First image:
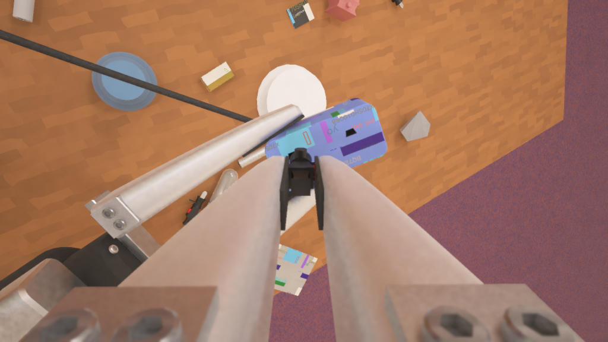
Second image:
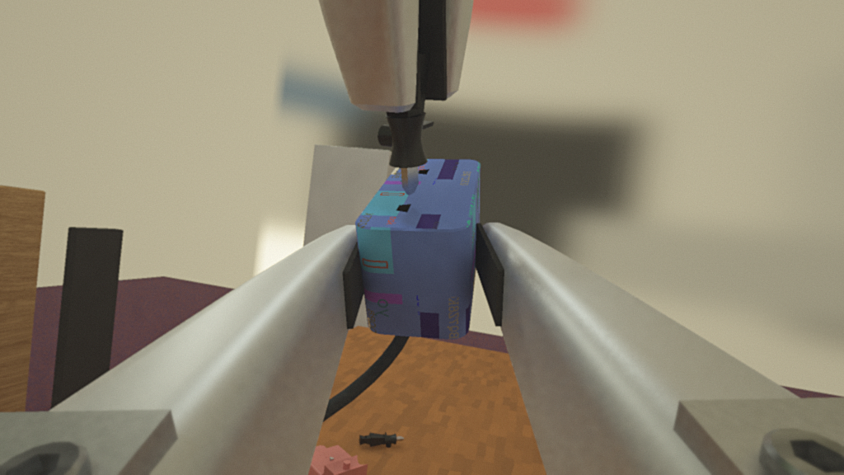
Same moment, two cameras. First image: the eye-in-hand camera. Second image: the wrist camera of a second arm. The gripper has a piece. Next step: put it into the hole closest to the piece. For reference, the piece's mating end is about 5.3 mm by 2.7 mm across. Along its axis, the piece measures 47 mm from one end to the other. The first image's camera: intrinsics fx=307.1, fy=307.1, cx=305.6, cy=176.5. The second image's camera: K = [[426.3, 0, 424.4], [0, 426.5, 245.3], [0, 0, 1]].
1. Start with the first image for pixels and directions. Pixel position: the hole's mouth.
(292,155)
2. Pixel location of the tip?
(300,155)
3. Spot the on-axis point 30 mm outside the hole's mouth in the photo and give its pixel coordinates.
(291,172)
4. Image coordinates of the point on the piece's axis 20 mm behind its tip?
(300,166)
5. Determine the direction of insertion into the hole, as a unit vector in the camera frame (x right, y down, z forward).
[-0.01, -0.33, 0.94]
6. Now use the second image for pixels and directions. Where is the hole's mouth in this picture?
(403,207)
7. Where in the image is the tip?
(410,193)
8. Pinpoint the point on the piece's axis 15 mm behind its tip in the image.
(407,141)
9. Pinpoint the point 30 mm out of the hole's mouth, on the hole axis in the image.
(396,96)
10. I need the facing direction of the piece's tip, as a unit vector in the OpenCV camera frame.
[0.04, 0.89, 0.45]
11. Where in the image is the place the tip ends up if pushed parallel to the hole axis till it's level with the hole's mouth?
(410,202)
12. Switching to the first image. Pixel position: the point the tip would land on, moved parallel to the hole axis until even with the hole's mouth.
(300,154)
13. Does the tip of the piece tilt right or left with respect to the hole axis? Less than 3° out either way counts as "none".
none
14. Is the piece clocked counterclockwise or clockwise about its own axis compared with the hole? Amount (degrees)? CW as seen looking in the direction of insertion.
22° clockwise
